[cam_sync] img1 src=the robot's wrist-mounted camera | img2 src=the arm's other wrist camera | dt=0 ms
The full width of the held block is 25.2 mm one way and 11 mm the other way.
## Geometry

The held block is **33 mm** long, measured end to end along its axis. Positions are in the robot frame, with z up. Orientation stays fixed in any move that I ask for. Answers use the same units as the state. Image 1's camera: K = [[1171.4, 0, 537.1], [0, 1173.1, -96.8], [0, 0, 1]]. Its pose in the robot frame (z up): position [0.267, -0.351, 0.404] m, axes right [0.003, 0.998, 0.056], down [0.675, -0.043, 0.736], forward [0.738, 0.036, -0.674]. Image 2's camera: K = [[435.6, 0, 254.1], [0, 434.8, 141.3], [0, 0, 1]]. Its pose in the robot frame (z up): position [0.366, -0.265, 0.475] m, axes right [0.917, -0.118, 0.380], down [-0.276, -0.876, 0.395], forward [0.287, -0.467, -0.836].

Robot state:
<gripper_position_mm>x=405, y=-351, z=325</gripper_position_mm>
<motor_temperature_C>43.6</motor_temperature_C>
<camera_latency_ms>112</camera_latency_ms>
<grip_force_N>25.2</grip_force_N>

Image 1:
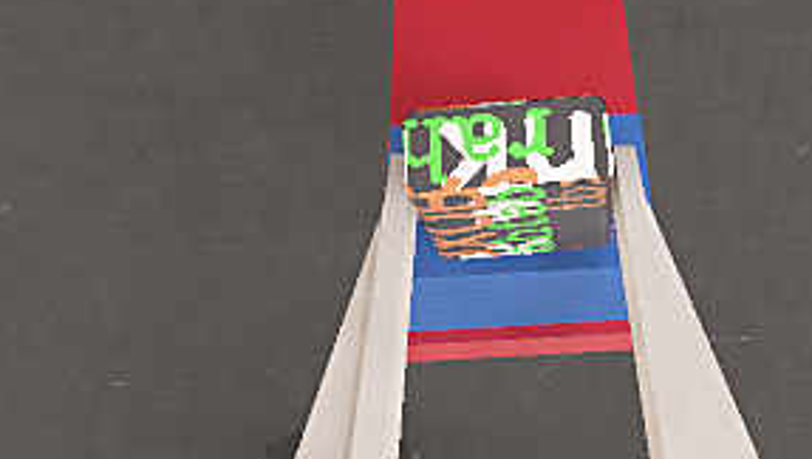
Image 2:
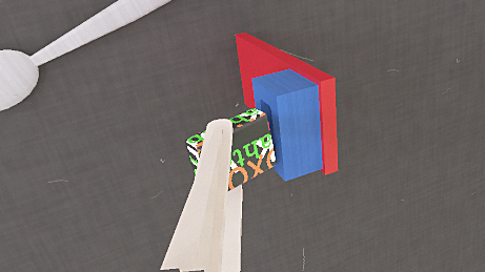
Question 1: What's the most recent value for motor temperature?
43.6 C

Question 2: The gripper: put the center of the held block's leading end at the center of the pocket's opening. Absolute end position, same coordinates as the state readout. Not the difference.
x=409, y=-351, z=319

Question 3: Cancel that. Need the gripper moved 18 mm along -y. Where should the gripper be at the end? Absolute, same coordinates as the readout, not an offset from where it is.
x=405, y=-369, z=325
